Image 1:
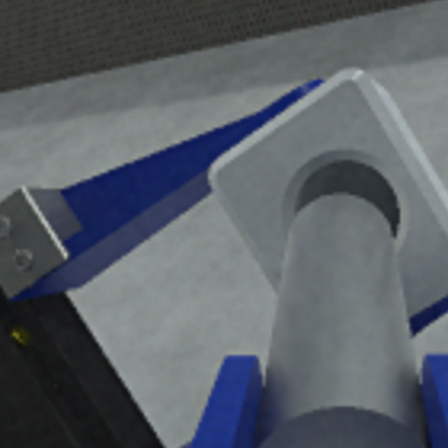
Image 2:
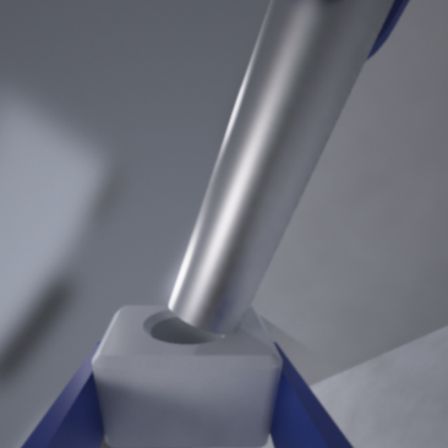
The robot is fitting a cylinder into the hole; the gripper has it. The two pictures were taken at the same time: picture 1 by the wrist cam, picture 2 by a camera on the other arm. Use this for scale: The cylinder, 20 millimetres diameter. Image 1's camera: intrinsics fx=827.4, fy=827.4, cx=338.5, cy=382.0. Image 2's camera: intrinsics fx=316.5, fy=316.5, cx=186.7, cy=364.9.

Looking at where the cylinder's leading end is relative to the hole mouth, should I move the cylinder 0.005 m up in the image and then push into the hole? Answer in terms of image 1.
No. Swing the cylinder's back end 11° left and 16° up in the image, pivoting on its leading end. Then make that move, and push it straight in.
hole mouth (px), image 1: (344,216)
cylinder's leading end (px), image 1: (340,246)
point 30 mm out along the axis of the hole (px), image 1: (306,220)
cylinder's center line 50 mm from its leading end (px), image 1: (341,367)
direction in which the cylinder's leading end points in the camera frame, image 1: [0.00, -0.47, 0.88]
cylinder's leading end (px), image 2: (204,315)
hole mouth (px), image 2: (187,324)
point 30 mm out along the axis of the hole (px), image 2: (187,205)
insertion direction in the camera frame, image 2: [0.00, 0.85, 0.52]
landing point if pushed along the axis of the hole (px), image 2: (203,328)
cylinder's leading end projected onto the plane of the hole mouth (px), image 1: (344,245)

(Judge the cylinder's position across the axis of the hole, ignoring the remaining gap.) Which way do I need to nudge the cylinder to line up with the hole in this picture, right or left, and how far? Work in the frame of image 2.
Left, 5 mm

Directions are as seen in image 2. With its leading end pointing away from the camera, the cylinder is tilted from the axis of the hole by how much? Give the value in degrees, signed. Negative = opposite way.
-2

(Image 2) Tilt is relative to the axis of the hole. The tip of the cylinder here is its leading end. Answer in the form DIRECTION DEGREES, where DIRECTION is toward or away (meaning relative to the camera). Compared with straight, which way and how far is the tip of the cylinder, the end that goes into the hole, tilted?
toward 2
